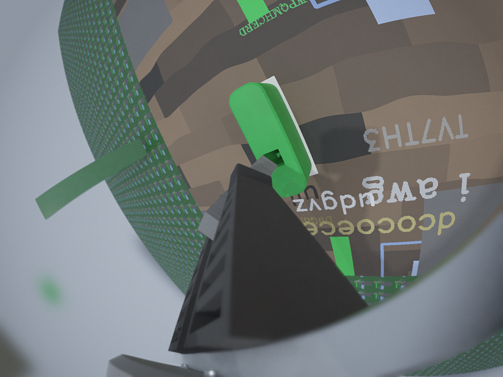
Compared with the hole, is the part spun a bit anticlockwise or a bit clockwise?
anticlockwise
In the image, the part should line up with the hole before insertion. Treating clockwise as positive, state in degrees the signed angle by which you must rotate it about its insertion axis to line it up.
+34°
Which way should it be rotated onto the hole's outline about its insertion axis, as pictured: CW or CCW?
CW
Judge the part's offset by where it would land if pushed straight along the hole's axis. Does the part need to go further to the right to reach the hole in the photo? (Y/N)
Y
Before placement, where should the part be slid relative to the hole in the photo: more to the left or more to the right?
It should be slid more to the right.
